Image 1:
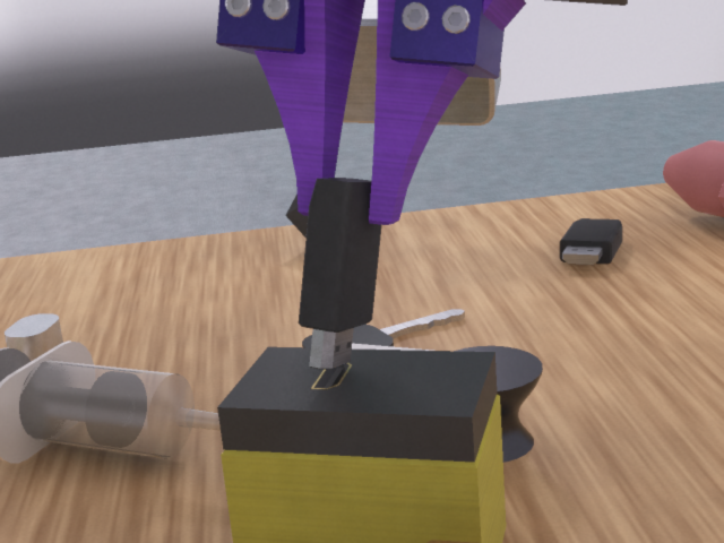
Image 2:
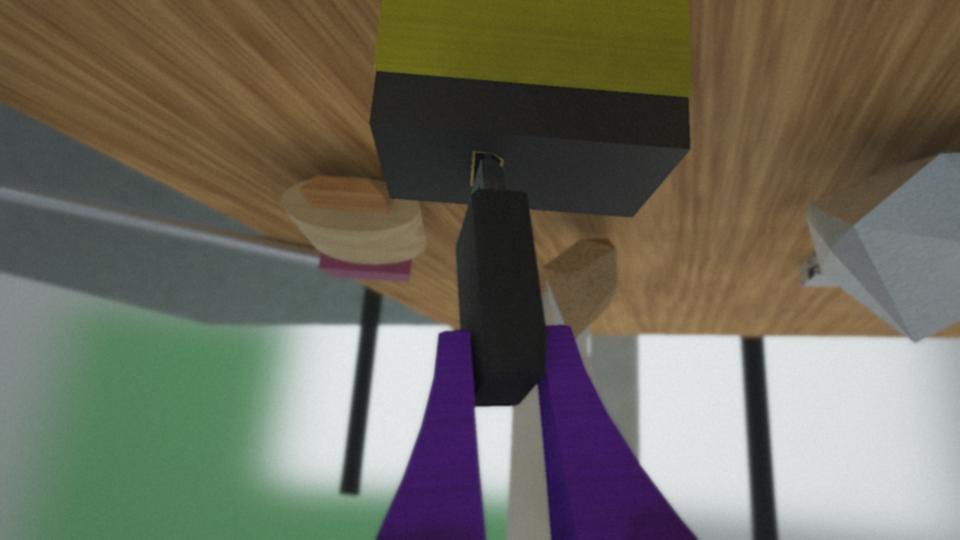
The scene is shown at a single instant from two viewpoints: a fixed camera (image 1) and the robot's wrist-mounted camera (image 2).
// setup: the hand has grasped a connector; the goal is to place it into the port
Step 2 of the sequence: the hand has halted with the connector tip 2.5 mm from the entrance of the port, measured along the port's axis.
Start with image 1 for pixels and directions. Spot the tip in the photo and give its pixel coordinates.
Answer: (332, 364)

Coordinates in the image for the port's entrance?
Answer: (333, 374)

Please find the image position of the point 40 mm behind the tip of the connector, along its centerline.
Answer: (349, 183)

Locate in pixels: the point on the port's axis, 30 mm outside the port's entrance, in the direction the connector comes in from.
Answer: (320, 245)

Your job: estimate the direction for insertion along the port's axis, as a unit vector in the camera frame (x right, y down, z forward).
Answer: [0.08, 0.94, 0.32]

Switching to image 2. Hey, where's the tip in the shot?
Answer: (485, 182)

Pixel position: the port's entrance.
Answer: (486, 170)

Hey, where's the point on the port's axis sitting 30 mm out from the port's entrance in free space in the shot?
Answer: (476, 324)

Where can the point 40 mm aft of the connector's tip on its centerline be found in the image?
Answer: (504, 386)

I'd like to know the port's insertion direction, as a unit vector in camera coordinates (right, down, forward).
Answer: [0.06, -0.96, 0.28]

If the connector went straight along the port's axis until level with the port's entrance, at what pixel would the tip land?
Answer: (486, 170)

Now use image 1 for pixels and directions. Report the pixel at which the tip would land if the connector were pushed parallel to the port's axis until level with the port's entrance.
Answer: (333, 374)

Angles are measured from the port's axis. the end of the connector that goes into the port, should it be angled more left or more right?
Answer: right

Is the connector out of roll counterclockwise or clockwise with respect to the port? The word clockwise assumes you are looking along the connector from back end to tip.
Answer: Clockwise

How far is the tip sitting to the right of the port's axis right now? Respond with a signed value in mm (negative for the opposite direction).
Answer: 0.0

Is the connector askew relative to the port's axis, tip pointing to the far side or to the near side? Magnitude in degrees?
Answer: Near side, 10.9 deg

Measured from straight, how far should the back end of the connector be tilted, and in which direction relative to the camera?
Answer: 10.9°, toward the camera
